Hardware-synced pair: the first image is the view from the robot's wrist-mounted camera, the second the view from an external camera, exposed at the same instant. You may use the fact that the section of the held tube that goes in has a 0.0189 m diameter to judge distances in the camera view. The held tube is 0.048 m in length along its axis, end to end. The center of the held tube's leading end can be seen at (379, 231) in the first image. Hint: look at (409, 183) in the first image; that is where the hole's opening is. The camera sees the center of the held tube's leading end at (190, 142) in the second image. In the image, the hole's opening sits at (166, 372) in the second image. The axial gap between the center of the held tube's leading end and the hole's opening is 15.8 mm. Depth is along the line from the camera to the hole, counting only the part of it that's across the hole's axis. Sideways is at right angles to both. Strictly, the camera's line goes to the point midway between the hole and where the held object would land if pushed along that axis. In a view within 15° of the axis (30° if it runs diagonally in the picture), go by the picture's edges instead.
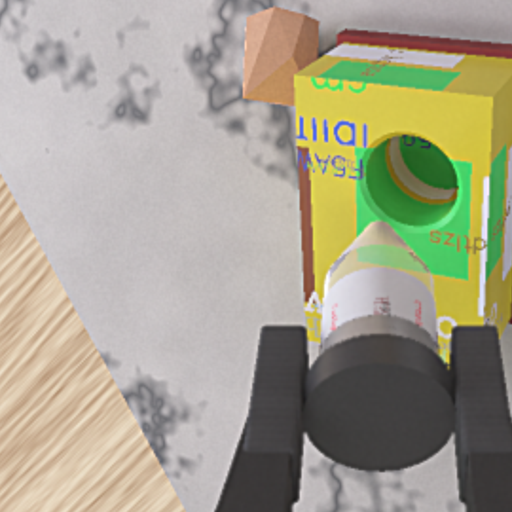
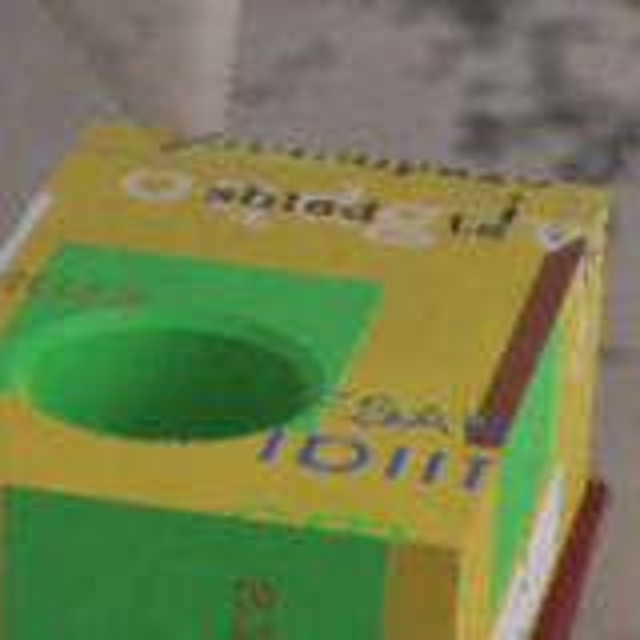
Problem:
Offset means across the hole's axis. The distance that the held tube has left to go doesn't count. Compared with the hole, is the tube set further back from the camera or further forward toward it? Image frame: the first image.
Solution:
Further back
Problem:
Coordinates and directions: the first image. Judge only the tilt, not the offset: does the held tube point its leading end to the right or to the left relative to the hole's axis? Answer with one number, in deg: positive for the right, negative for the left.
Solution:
-22
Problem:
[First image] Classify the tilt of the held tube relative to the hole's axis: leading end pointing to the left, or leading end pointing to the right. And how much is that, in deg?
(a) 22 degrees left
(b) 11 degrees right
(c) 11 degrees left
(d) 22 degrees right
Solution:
a
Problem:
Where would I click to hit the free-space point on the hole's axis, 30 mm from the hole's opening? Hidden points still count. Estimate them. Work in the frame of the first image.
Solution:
(351, 248)
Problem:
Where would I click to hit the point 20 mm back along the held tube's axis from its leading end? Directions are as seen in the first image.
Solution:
(379, 299)
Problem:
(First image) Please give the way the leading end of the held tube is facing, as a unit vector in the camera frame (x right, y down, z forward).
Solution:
[0.00, -0.56, 0.83]
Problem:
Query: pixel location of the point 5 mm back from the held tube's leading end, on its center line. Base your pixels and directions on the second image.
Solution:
(170, 70)
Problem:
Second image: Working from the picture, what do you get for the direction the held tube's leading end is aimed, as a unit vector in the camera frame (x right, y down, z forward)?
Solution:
[0.26, 0.91, 0.31]
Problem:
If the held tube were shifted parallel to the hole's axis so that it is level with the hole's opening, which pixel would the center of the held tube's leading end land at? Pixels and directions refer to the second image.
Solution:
(183, 354)
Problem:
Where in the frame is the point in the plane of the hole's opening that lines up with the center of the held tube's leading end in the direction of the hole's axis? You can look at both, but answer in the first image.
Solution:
(407, 198)
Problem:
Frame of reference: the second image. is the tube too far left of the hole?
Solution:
no
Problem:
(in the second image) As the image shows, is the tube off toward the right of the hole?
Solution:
Yes
